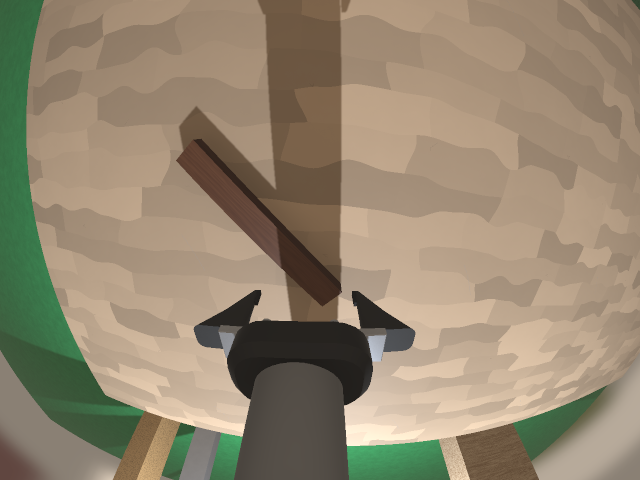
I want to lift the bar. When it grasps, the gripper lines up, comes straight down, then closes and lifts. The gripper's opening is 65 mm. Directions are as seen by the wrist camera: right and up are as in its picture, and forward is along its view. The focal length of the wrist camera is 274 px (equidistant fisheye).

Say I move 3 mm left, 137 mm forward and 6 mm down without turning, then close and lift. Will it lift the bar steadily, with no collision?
No.

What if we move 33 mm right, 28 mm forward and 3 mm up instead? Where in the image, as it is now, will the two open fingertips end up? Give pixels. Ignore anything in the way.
(308, 282) and (387, 282)

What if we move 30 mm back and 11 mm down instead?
(252, 318) and (356, 320)

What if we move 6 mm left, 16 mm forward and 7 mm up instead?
(257, 279) and (341, 279)

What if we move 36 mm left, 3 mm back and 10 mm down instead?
(214, 304) and (300, 307)
